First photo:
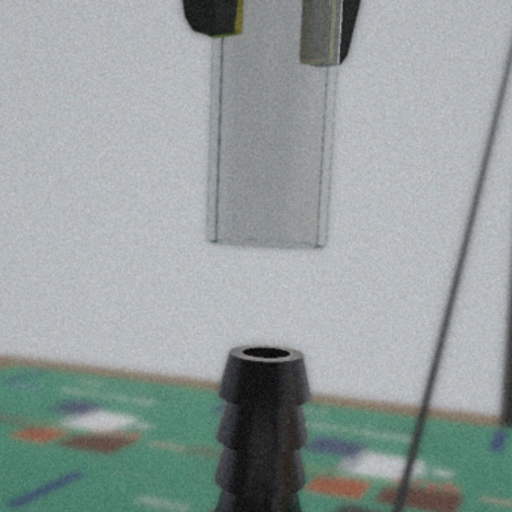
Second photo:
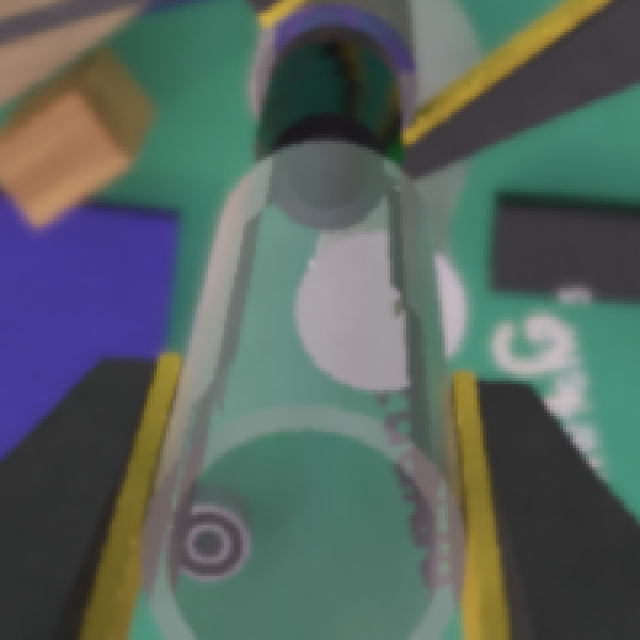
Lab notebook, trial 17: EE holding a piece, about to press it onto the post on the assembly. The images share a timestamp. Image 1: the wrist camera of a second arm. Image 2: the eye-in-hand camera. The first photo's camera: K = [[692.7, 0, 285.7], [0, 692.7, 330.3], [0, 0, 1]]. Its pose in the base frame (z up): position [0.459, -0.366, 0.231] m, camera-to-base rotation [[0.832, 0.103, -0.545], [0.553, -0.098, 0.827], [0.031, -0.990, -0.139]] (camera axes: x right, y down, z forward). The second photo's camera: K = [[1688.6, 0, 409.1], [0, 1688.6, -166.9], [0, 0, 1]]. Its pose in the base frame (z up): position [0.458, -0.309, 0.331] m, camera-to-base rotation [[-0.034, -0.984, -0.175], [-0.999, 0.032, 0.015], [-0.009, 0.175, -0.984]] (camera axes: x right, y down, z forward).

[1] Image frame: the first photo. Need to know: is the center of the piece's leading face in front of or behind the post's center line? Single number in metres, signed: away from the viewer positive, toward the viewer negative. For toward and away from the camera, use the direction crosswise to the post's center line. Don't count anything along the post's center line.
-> 0.000
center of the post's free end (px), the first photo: (266, 352)
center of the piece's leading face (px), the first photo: (266, 244)
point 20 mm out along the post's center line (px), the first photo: (274, 177)
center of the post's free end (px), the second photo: (327, 172)
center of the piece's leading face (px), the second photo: (326, 245)
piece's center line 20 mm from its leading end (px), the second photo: (316, 386)
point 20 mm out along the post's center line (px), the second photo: (319, 282)
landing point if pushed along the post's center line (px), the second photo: (330, 179)
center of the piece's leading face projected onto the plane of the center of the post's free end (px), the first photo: (261, 352)
